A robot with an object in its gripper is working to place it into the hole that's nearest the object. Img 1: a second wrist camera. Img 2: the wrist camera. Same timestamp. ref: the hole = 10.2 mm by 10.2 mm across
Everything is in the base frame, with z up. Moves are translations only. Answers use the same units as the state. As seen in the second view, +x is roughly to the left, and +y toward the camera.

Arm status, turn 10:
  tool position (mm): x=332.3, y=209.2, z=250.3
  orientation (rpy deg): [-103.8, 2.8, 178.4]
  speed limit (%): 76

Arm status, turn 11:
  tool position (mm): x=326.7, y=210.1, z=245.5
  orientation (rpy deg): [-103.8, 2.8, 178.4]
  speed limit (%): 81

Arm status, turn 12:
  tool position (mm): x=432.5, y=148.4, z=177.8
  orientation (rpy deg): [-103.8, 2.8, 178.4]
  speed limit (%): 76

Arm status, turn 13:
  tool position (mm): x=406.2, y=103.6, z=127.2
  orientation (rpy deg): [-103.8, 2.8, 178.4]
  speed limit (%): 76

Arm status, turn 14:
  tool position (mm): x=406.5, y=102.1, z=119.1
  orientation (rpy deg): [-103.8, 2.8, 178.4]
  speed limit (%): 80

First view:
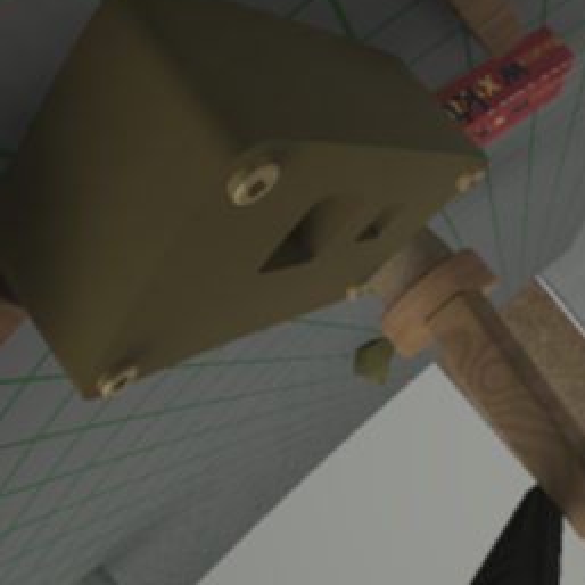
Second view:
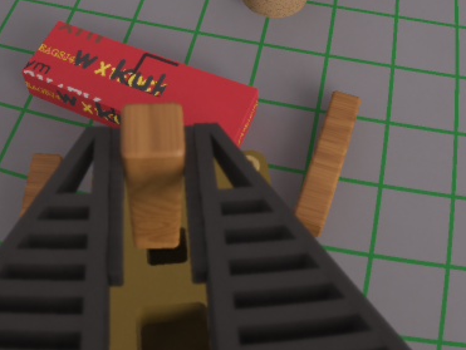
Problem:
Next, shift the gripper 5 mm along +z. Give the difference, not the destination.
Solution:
x=0.0, y=0.0, z=5.0
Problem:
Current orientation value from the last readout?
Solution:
[-103.8, 2.8, 178.4]
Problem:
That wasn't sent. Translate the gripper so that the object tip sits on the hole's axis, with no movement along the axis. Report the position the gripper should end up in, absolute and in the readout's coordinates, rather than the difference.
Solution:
x=404.9, y=98.0, z=119.1
